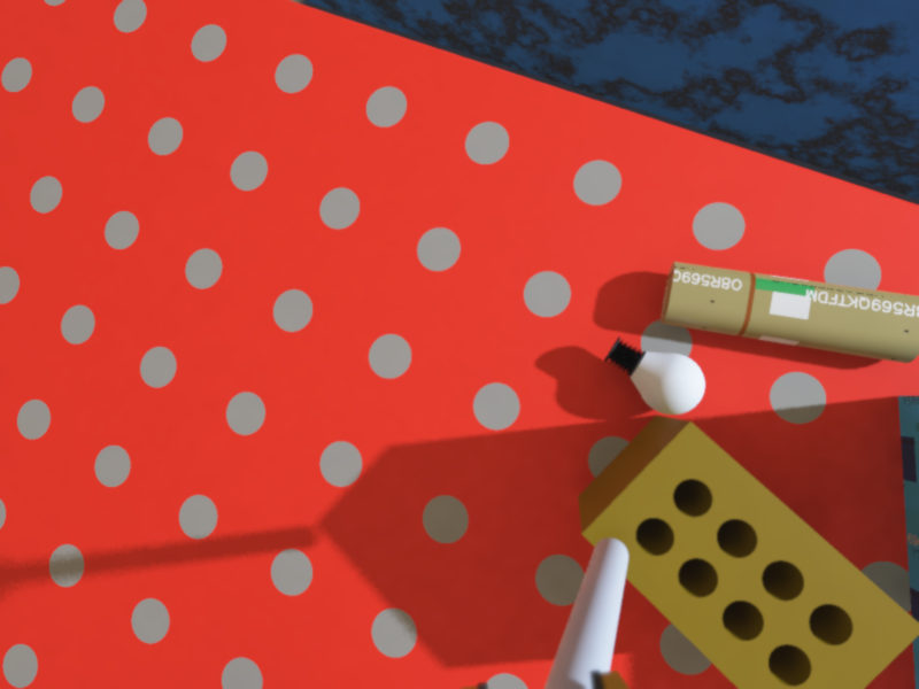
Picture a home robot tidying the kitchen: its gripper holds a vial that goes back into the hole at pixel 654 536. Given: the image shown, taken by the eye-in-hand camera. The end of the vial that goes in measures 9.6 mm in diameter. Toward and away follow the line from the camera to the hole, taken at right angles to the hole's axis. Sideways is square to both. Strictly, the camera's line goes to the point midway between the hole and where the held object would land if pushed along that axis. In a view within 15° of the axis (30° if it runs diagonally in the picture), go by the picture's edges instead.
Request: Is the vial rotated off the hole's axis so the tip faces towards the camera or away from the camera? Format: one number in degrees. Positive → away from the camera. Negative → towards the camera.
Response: 0
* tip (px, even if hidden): [611, 553]
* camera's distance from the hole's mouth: 17.5 cm
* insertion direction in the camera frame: [0.18, 0.10, 0.98]
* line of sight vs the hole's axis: 15°
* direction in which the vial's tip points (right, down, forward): [0.34, 0.03, 0.94]
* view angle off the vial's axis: 20°
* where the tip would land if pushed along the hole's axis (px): [610, 548]
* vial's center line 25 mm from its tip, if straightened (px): [619, 582]
